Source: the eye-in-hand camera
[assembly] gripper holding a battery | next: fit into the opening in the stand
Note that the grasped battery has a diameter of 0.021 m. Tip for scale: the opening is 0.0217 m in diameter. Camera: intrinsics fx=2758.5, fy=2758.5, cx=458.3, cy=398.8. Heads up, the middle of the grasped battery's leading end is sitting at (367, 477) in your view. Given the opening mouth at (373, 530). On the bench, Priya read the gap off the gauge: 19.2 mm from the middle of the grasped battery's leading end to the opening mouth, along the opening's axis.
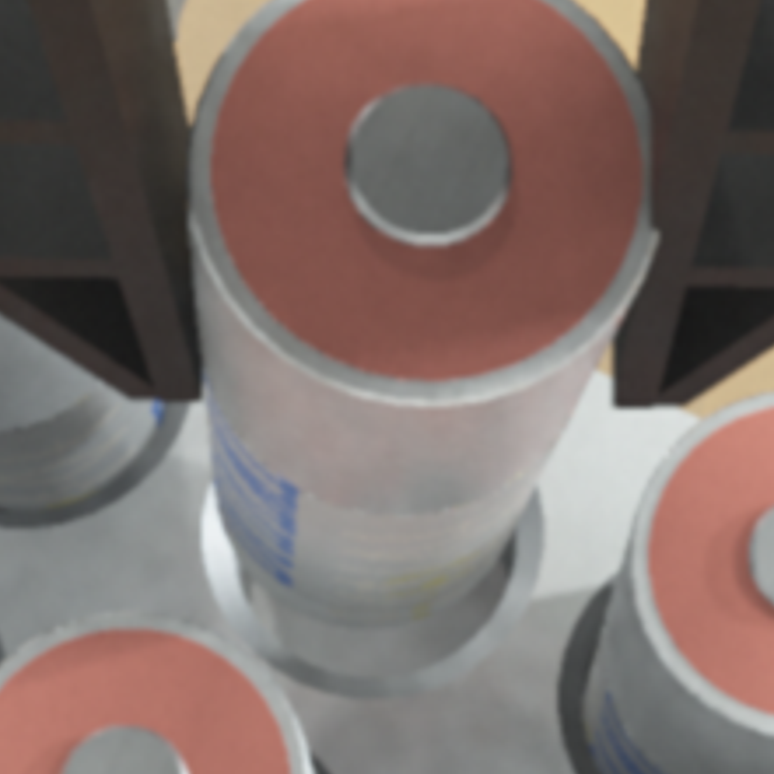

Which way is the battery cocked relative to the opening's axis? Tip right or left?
Left
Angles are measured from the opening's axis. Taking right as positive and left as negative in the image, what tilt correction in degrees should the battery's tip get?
4°
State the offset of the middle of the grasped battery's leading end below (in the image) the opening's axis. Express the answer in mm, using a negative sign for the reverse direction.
1.0
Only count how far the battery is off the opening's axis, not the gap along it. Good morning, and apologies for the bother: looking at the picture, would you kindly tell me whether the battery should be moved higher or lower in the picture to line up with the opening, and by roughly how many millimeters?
Higher, by 1.0 mm
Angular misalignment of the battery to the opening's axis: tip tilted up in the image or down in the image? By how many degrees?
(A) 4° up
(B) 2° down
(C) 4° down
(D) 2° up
A
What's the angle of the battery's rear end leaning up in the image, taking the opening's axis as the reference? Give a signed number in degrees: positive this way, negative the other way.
-4
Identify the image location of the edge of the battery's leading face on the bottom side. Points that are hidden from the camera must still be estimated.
(365, 629)
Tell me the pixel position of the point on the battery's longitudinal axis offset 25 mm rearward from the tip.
(382, 396)
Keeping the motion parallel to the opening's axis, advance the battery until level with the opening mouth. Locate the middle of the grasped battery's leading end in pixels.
(373, 544)
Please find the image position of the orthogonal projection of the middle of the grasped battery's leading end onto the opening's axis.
(367, 462)
